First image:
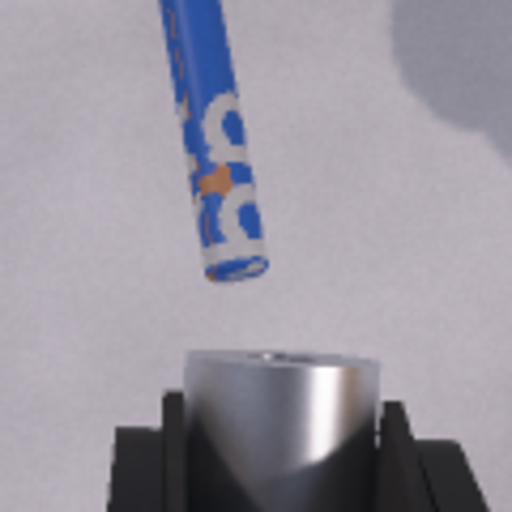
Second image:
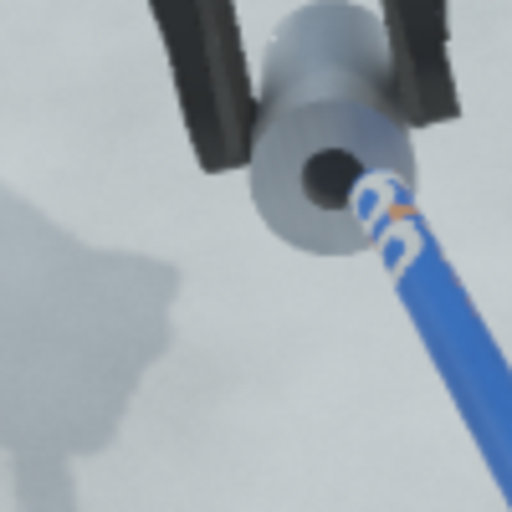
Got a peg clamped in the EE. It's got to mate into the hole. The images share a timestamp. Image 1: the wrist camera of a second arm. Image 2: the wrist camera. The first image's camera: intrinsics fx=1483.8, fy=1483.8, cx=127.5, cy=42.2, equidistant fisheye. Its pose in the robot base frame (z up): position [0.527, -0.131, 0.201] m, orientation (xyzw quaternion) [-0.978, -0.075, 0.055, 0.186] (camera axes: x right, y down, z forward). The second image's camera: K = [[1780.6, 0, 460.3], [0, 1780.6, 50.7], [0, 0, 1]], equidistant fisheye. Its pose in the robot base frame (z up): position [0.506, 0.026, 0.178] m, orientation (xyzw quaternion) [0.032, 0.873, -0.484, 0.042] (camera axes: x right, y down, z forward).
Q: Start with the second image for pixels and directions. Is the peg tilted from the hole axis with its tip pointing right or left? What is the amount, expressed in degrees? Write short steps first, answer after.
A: Tip at (376, 190)
30 mm back along its center line: (485, 390)
If it were straight, that would be at (387, 336)
The difference has a component of 97.1 px right
At about 13.03 px/mm, that's 97.1 / 13.03 = 7.5 mm
Its tail end leans asin(7.5 / 30) = 14° that way, so its tip points left
Answer: left, 14 degrees

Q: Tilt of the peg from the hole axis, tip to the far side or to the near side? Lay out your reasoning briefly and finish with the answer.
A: Tip at (376, 190)
30 mm back along its center line: (485, 390)
If it were straight, that would be at (387, 336)
The difference has a component of 67.8 px to the far side
At about 11.53 px/mm, that's 67.8 / 11.53 = 5.9 mm
Its tail end leans asin(5.9 / 30) = 11° that way, so its tip points to the near side
Answer: near side

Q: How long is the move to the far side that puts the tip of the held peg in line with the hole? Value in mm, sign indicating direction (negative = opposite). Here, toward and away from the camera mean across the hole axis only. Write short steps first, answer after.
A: The second image: tip at (376, 190), hole at (333, 179)
The first image: tip at (238, 276), hole at (283, 358)
Let g be the gap along the axis, d the offset away from the second image's camera, and s the offset to the right in the second image
s ≈ 3.9 mm
In the second image it looks 1.1 mm out along the axis: 0.36 g + 0.93 d - 0.03 s = 1.1
In the first image it looks 6.4 mm out along the axis: 1.0 g + 0.08 d + 0.01 s = 6.4
Solving: g = 6.5 mm, d = -1.2 mm
Answer: 1.2

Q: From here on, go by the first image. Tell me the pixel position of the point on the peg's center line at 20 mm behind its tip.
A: (198, 49)

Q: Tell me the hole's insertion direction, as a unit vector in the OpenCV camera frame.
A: [-0.06, 0.99, -0.13]

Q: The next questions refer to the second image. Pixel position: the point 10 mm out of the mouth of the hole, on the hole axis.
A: (334, 220)

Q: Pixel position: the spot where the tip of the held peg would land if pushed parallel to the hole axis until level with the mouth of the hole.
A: (374, 165)

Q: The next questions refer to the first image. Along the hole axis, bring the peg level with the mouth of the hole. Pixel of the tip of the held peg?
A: (233, 356)

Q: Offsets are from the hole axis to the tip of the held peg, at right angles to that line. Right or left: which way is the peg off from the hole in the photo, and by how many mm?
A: Left, 4.1 mm

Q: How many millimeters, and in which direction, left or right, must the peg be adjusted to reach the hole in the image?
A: 4.1 mm, right

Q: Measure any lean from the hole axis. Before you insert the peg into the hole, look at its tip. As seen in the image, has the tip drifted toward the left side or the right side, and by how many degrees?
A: The right side, 13 degrees

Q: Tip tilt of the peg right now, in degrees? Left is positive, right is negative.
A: -13°
